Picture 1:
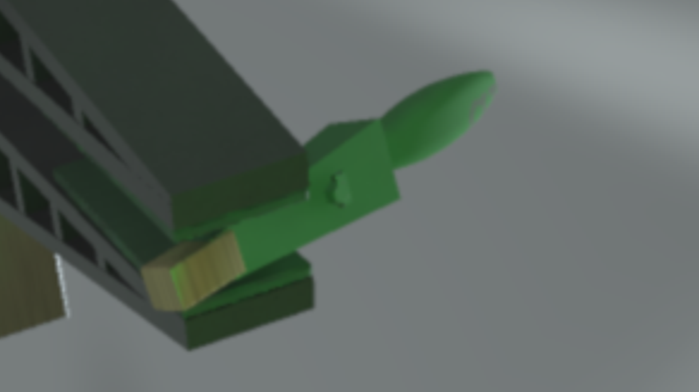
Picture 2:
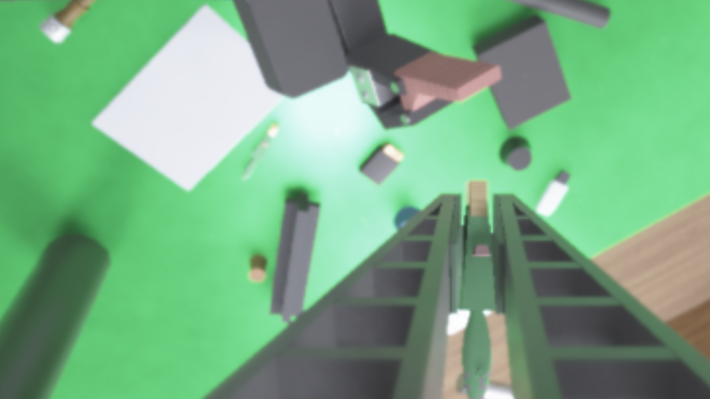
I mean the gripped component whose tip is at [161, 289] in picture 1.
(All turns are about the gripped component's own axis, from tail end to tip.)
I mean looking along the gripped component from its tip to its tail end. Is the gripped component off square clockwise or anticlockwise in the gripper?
anticlockwise
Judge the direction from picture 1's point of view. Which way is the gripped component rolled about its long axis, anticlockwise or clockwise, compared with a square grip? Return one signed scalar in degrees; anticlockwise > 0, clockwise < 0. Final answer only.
+17
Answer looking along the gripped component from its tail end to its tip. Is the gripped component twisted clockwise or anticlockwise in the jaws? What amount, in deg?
clockwise, 17°
